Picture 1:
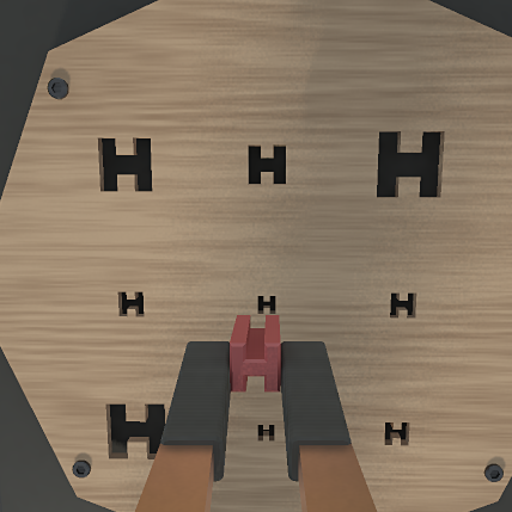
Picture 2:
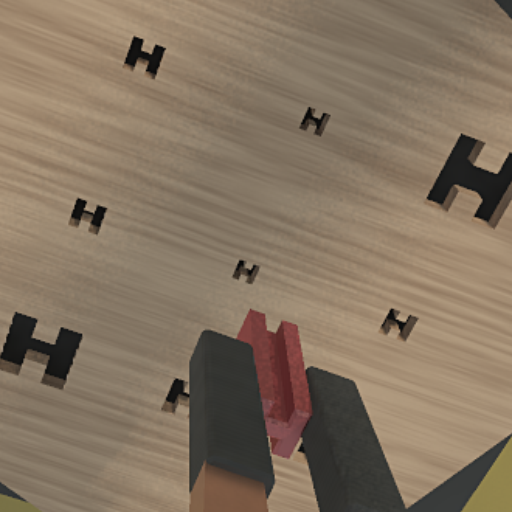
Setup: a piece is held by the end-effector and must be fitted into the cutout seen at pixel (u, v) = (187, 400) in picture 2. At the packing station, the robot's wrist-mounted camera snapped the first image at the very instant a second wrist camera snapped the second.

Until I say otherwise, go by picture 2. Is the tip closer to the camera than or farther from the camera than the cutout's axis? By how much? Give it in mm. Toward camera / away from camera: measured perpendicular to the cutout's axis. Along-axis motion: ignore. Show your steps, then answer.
Tip at (263, 335), cutout at (187, 400)
Gap along the axis ≈ 29.0 mm
Pushed straight in, it lands at (256, 267)
Its miss has a component of 132.3 px closer to the camera
Scale that way ≈ 3.72 px/mm
Offset = 132.3 / 3.72 = 35.6 mm
Answer: Closer, 35.6 mm
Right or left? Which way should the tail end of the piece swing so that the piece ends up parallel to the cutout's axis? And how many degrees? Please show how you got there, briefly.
Tip at (263, 335)
20 mm back along its center line: (270, 397)
If it were straight, that would be at (270, 397)
The difference has a component of 0.0 px right
At about 5.89 px/mm, that's 0.0 / 5.89 = 0.0 mm
Its tail end leans asin(0.0 / 20) = 0° that way
Answer: 0°
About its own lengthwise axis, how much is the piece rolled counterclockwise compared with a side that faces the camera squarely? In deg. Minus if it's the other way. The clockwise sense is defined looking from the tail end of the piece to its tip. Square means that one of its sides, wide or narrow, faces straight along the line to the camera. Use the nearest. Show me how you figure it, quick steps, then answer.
Across its tip, its midline runs from (242, 328) to (284, 343)
Square to the camera, that would run from (241, 337) to (286, 333)
So it's rolled about 28° clockwise
Answer: -28
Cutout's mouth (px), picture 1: (267, 164)
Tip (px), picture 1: (258, 335)
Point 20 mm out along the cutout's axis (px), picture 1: (266, 162)
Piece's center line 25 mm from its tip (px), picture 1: (255, 363)
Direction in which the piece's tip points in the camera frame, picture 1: [0.02, -0.22, 0.98]
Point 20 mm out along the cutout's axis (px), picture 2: (184, 454)
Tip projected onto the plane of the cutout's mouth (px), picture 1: (260, 311)
